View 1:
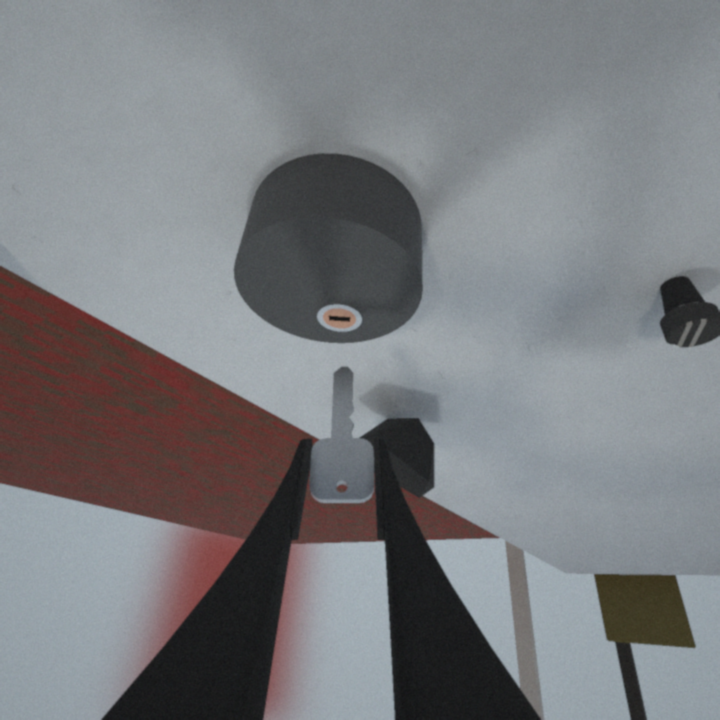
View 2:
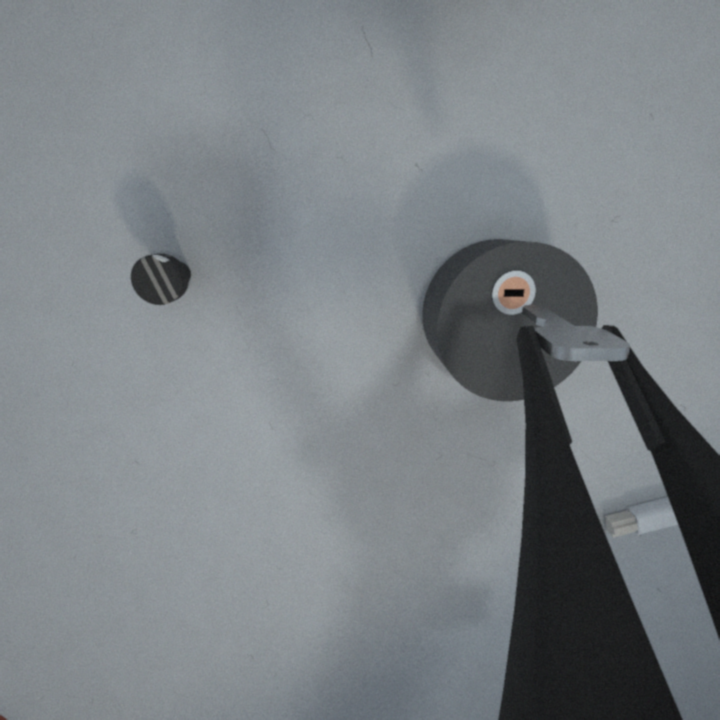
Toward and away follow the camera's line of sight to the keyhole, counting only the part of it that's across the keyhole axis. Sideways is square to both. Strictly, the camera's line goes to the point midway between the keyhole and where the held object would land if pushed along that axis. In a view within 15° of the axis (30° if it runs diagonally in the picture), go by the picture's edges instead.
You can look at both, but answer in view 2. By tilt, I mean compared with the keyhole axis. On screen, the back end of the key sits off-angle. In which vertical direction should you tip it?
Up
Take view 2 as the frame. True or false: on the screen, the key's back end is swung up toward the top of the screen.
False
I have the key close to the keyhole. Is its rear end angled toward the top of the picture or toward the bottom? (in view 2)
Bottom
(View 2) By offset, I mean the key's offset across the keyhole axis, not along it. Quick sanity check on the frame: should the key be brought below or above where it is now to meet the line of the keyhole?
Above
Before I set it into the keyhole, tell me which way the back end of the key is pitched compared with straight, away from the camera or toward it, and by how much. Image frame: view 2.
Toward the camera by 2°
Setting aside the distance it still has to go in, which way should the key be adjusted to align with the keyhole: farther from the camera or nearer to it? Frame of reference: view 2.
Farther
